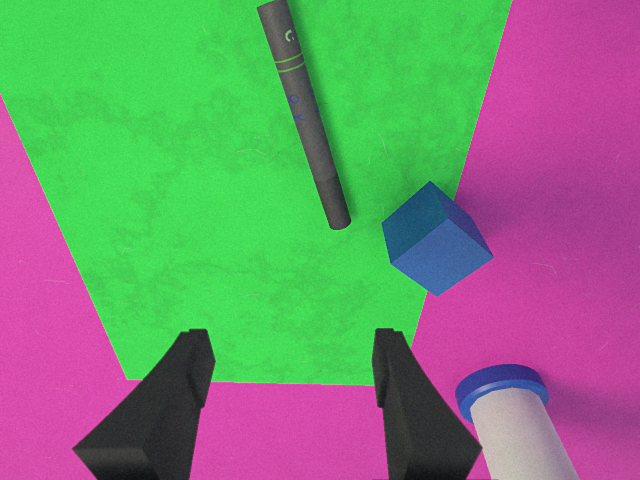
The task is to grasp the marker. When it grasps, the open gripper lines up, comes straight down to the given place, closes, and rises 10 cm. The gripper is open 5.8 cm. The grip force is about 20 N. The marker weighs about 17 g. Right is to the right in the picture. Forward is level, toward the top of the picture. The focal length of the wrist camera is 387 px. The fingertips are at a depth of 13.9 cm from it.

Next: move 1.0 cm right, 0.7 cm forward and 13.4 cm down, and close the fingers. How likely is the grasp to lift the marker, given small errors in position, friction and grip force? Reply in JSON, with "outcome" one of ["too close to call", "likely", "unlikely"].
{"outcome": "unlikely"}

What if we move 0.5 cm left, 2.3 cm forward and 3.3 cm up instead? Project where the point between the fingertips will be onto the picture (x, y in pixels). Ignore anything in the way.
(261, 391)

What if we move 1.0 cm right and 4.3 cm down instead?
(320, 266)

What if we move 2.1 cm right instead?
(349, 345)

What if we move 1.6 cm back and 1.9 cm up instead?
(291, 421)
